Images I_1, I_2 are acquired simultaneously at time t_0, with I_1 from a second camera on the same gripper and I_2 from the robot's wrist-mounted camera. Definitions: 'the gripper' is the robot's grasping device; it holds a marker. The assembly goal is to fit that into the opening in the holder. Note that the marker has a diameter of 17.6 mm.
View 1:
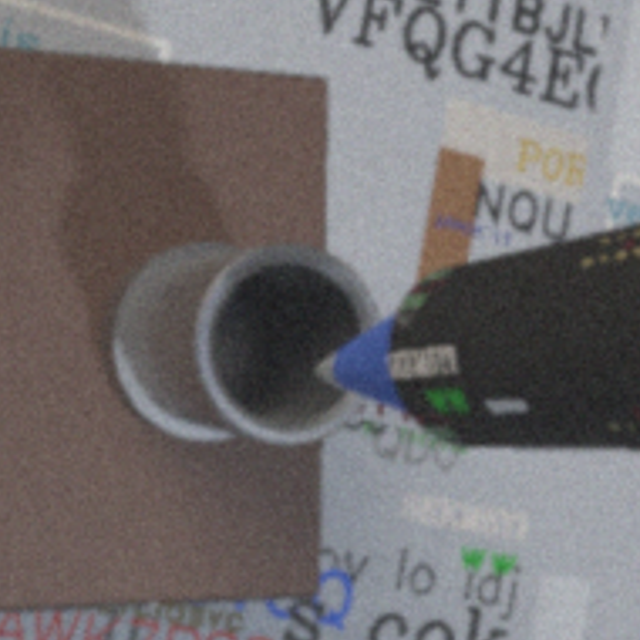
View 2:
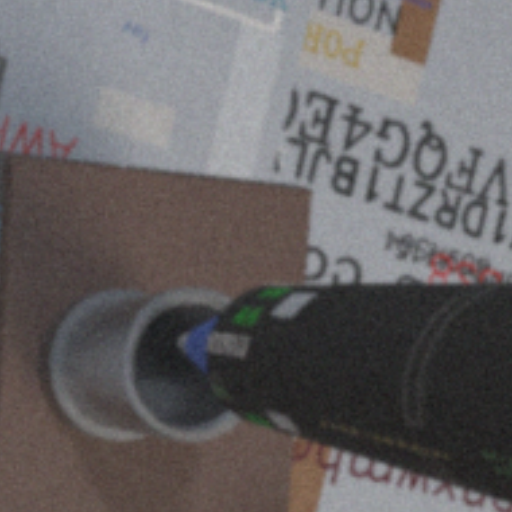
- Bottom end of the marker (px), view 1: (322, 371)
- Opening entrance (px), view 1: (292, 343)
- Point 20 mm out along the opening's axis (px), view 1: (362, 345)
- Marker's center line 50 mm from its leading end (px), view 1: (586, 343)
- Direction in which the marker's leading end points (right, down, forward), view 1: [-0.38, 0.14, 0.91]
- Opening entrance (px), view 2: (194, 364)
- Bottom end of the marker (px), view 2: (183, 342)
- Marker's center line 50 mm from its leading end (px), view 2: (346, 366)
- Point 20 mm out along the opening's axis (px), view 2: (255, 364)
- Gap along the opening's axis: 2.1 mm
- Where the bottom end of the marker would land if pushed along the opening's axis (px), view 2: (177, 342)
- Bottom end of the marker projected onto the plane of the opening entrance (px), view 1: (315, 370)

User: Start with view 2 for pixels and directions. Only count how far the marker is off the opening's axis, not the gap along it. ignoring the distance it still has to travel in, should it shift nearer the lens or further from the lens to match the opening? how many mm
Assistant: further from the lens, 2.8 mm

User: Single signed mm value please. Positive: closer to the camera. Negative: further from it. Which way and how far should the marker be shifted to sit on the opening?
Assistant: -2.8

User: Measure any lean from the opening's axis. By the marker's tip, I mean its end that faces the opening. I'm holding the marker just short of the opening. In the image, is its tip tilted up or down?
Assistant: Up

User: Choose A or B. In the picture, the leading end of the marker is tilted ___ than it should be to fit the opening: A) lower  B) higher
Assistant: B

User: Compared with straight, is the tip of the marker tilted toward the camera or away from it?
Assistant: The tip is tilted 3.6° away from the camera.

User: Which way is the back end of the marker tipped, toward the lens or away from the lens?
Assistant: Toward the lens
